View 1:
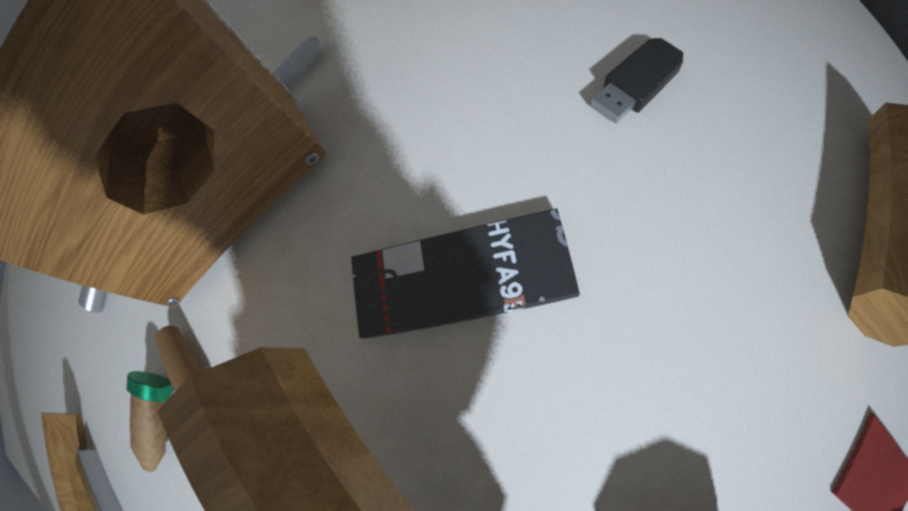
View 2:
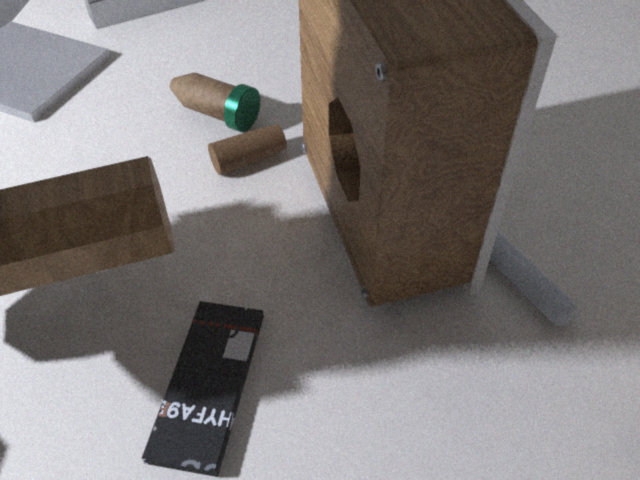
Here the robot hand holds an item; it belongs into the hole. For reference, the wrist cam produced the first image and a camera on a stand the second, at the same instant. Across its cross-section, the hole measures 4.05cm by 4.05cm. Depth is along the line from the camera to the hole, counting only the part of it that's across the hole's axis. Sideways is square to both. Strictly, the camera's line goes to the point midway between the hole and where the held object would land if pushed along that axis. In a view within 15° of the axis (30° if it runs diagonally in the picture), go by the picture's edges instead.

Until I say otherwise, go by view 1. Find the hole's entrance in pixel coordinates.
(156, 163)
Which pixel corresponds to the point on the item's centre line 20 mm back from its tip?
(276, 466)
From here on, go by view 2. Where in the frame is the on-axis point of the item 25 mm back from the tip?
(97, 220)
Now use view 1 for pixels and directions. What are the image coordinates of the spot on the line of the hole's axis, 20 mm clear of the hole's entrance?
(160, 205)
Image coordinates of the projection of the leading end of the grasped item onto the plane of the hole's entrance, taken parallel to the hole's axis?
(176, 185)
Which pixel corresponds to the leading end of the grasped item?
(235, 389)
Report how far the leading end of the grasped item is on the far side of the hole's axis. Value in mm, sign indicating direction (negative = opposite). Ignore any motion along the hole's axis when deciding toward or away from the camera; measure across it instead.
10.7
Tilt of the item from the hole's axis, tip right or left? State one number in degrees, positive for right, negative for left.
-2
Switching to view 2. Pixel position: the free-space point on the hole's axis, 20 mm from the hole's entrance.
(294, 161)
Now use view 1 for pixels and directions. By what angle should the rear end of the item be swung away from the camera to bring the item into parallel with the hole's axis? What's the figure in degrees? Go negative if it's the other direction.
-1
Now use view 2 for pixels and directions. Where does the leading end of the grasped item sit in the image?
(161, 204)
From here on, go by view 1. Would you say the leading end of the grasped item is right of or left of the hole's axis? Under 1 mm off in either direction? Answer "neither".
Right
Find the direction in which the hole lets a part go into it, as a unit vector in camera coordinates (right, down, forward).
[-0.58, -0.75, 0.33]
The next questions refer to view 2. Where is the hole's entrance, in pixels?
(343, 151)
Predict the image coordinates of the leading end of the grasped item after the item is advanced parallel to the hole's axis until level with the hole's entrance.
(340, 168)
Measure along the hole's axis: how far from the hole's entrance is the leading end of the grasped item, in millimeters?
72.9 mm
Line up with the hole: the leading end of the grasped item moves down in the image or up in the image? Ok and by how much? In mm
6.3 mm up
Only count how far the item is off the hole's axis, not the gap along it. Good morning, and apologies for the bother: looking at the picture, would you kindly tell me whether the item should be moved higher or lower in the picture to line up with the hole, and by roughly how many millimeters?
Higher, by 6.3 mm
